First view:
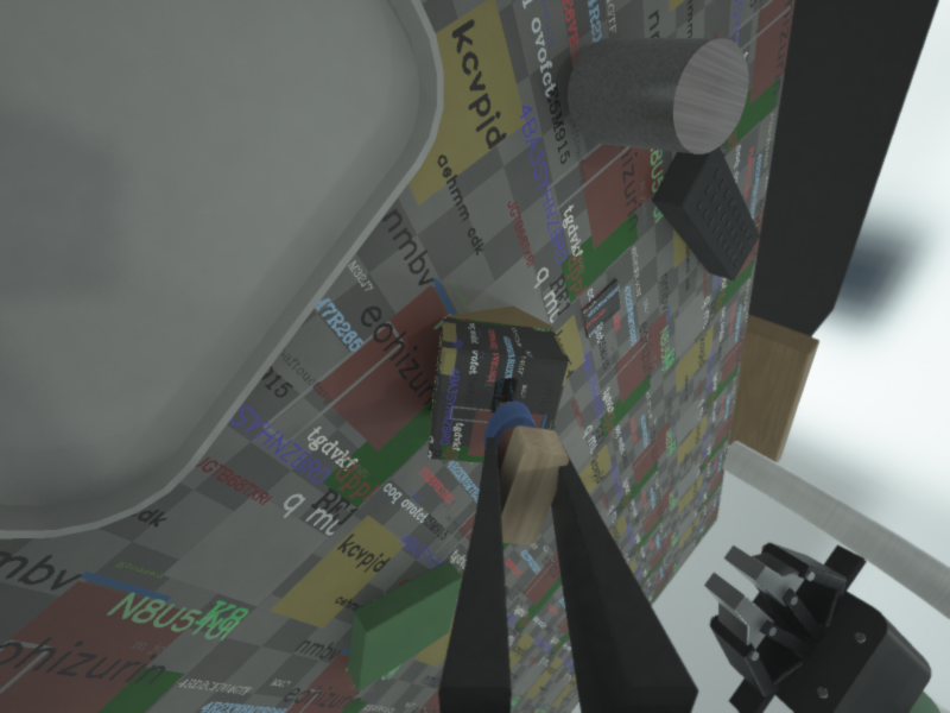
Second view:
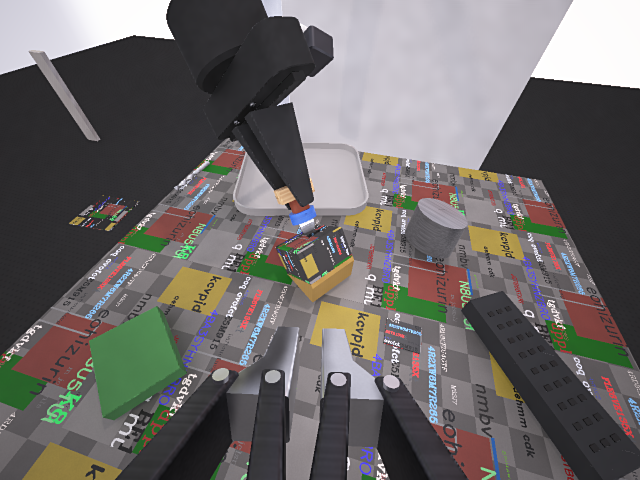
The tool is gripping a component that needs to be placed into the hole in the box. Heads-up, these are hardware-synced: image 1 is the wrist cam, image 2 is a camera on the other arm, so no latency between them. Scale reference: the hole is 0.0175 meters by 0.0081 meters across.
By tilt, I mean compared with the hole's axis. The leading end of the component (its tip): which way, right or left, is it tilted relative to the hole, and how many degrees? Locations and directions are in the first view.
Left, 4°
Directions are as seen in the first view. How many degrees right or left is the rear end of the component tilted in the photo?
4° right.
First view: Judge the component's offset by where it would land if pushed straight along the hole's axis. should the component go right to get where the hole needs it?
yes
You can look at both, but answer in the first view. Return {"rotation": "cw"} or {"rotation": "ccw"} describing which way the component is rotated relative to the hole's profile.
{"rotation": "cw"}
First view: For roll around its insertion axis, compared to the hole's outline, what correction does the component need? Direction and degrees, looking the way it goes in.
Counterclockwise 6°
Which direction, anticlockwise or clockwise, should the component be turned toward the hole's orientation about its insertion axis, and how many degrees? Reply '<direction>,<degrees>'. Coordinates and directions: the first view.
anticlockwise,6
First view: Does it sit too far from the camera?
Yes.
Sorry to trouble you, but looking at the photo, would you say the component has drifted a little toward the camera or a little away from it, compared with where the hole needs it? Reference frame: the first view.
away
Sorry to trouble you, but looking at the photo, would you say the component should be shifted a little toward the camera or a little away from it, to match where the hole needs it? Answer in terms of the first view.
toward
